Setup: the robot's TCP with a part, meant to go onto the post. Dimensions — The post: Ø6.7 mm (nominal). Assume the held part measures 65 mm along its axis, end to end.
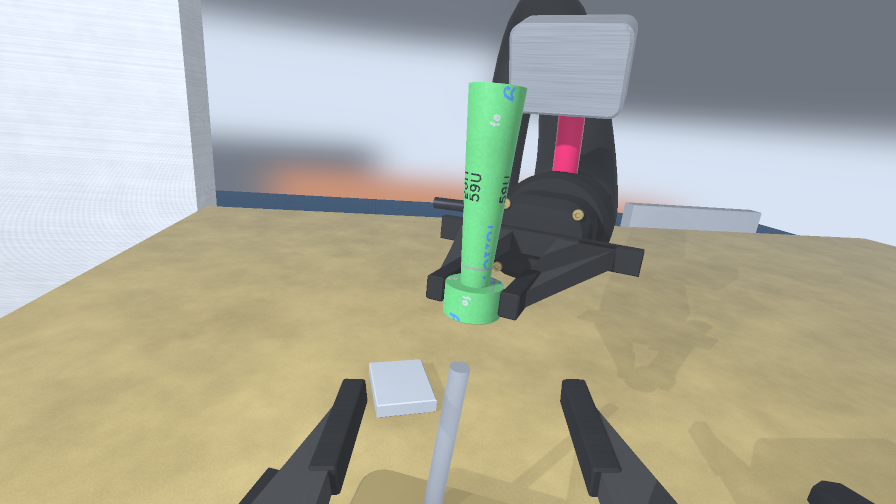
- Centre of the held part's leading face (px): (471, 312)
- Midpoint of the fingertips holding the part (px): (470, 297)
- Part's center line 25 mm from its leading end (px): (480, 233)
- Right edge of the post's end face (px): (470, 369)
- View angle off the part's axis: 67 deg
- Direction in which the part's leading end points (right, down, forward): [-0.10, 0.95, 0.29]

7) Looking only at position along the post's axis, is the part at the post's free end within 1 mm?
No
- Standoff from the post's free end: 2.0 cm
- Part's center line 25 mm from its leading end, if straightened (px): (486, 234)
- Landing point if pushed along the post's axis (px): (460, 367)

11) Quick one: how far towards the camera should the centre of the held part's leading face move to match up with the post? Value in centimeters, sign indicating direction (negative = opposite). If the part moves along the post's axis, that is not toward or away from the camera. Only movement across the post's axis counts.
0.0

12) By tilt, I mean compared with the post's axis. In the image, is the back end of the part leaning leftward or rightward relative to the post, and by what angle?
Leftward, 4°

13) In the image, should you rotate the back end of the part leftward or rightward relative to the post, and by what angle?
Rightward, 4°

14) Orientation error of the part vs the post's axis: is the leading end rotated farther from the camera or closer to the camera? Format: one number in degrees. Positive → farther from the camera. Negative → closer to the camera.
-1

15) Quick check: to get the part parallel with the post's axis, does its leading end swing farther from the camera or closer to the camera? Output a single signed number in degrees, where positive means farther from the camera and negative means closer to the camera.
1
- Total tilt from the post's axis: 4 deg
